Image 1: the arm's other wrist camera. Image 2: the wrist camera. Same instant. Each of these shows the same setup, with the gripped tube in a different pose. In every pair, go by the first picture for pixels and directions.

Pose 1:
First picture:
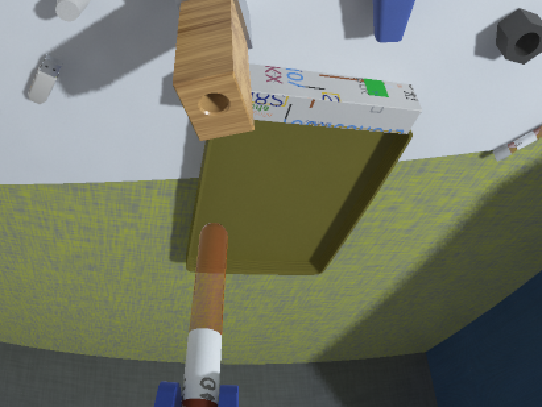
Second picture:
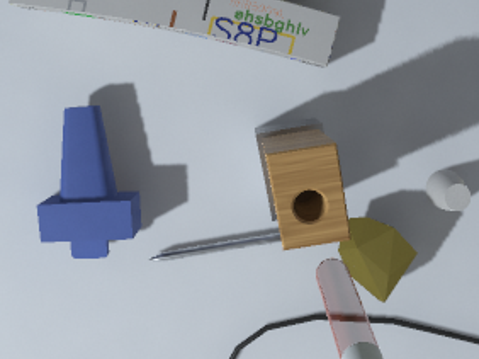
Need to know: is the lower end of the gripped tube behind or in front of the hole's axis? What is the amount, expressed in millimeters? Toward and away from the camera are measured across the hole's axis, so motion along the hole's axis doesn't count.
4.0 mm in front

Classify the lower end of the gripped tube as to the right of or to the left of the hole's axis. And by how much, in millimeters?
0.3 mm left

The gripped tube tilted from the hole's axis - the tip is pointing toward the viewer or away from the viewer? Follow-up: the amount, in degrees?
11° away

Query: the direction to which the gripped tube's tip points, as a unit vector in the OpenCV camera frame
[0.00, -0.54, 0.84]

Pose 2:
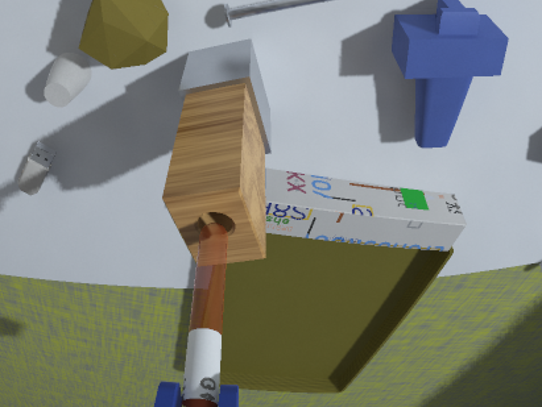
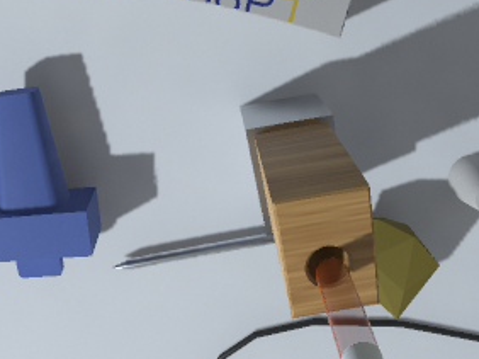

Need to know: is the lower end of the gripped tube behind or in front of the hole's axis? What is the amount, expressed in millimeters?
0.0 mm

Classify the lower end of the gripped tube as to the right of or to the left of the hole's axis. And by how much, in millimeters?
0.0 mm

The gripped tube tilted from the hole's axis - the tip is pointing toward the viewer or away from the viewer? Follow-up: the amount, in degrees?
0°

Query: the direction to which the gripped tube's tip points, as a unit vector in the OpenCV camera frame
[0.00, -0.54, 0.84]

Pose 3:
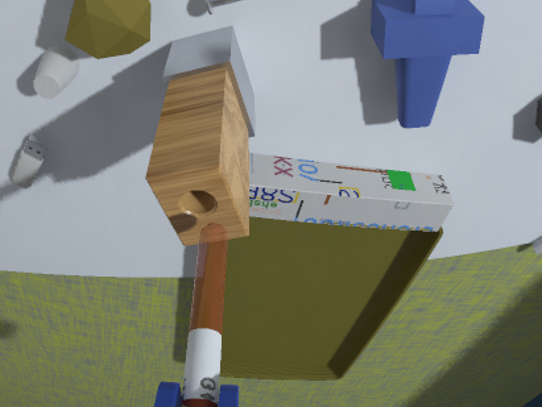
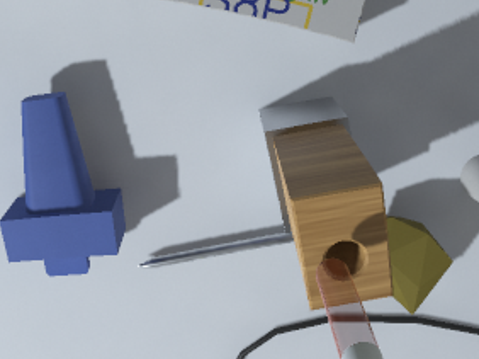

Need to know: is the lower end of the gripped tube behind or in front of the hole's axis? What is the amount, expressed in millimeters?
1.1 mm behind

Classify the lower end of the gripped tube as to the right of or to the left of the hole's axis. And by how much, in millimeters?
6.1 mm right

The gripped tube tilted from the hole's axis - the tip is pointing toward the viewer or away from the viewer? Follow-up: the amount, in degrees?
0°

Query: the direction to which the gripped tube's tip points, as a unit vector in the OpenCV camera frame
[0.00, -0.54, 0.84]
